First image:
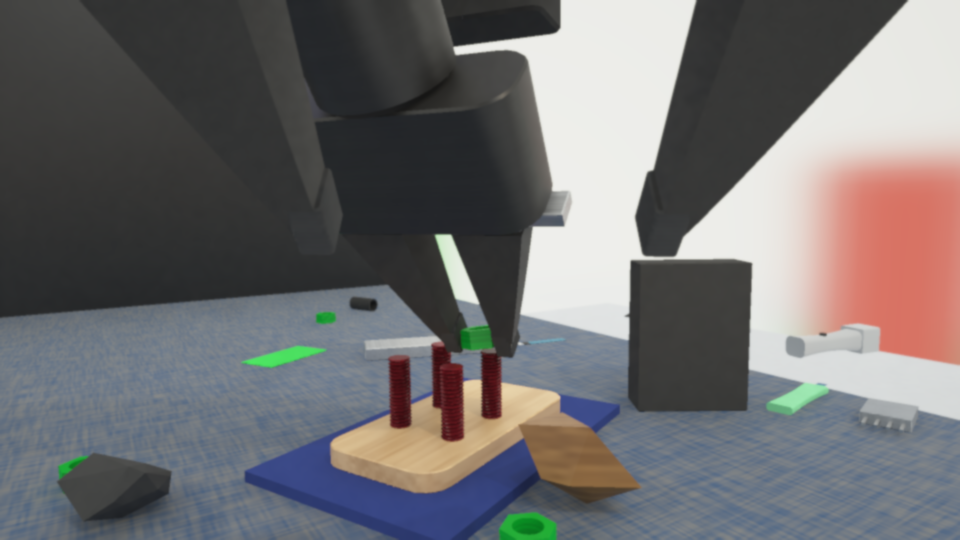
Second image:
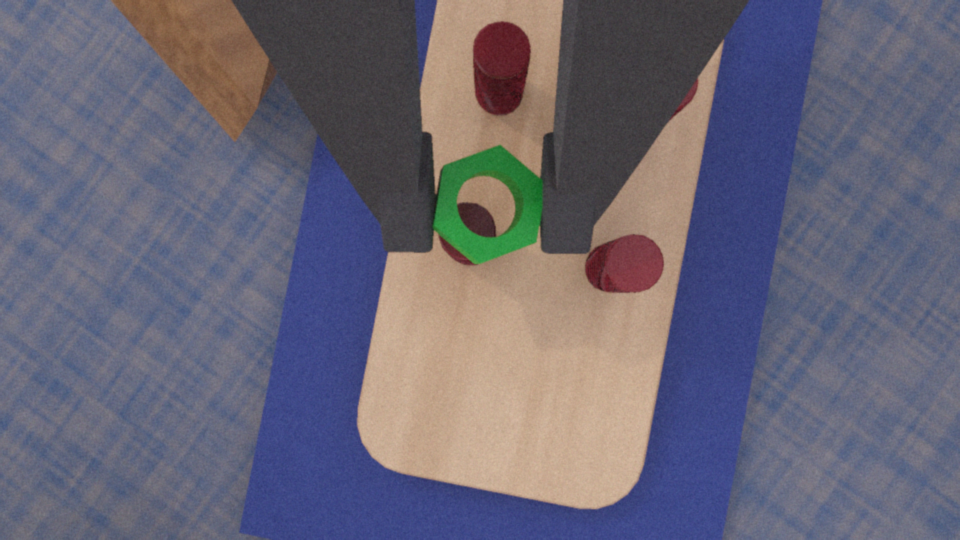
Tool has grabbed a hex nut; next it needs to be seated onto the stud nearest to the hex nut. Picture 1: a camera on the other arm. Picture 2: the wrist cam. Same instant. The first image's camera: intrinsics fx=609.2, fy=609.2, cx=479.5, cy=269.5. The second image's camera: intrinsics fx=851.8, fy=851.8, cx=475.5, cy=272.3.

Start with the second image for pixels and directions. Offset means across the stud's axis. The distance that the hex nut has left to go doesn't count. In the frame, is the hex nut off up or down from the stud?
up
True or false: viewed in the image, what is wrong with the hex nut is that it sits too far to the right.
True
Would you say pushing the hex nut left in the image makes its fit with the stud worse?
No
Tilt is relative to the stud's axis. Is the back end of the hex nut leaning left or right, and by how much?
Right, 7°
